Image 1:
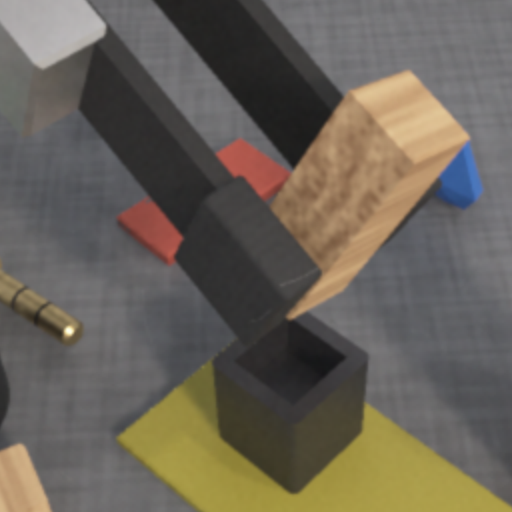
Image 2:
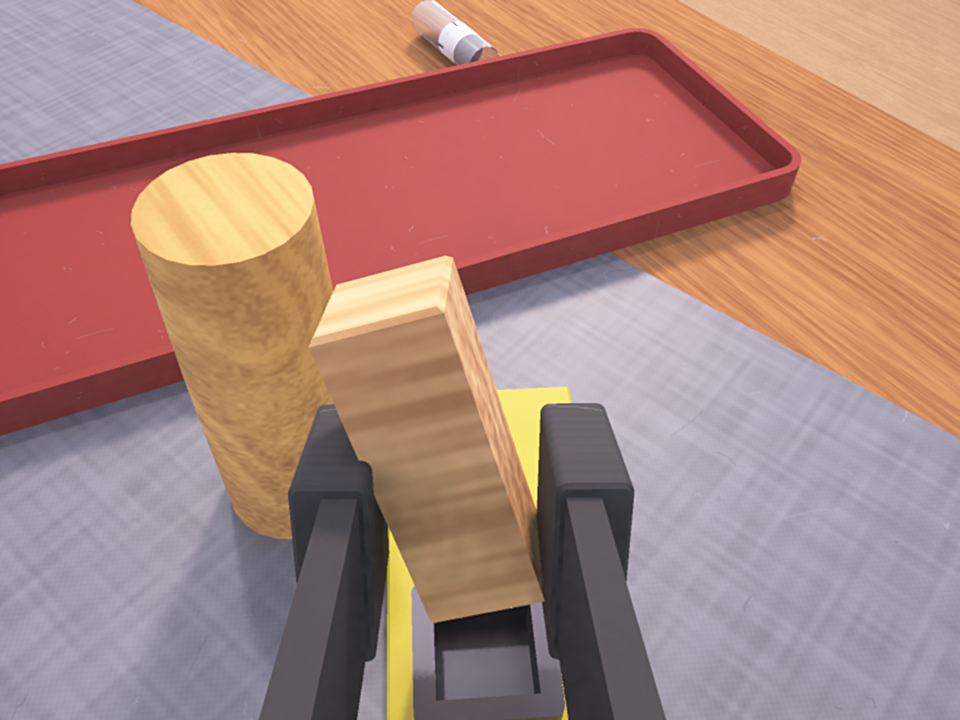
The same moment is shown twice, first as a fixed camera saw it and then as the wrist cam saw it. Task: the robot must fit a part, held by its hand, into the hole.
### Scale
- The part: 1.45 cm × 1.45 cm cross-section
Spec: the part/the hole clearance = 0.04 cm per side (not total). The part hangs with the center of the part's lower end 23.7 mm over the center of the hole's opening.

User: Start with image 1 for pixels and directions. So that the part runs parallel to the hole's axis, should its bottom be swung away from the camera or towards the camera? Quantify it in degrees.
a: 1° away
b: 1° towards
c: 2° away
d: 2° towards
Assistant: d

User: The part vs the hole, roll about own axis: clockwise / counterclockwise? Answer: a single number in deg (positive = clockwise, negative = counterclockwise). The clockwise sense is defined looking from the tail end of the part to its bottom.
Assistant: +3

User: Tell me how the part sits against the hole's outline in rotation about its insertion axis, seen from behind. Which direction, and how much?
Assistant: Clockwise, 3 degrees

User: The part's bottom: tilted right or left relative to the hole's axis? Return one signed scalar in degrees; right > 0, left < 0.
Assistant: -26
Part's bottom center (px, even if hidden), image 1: [288, 275]
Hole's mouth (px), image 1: [290, 359]
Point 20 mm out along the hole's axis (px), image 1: [290, 289]
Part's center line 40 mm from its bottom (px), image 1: [407, 118]
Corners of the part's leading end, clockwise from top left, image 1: [239, 259], [289, 235], [336, 291], [287, 317]
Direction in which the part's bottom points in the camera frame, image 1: [-0.43, 0.55, 0.71]
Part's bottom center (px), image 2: [489, 574]
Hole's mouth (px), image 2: [484, 645]
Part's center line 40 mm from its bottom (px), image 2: [387, 306]
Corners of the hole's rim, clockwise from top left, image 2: [432, 601], [529, 595], [540, 693], [436, 700]
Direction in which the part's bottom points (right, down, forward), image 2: [0.28, 0.84, 0.46]
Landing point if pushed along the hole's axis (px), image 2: [486, 646]
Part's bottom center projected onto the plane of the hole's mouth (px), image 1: [289, 359]
